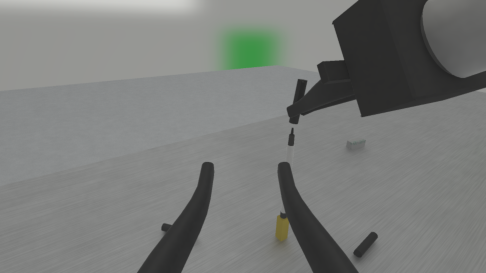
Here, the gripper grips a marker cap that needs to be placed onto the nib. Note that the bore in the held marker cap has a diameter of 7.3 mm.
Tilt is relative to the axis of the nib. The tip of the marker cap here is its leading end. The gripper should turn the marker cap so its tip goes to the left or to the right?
So the tip goes to the right.
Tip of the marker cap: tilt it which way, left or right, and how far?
6° to the right
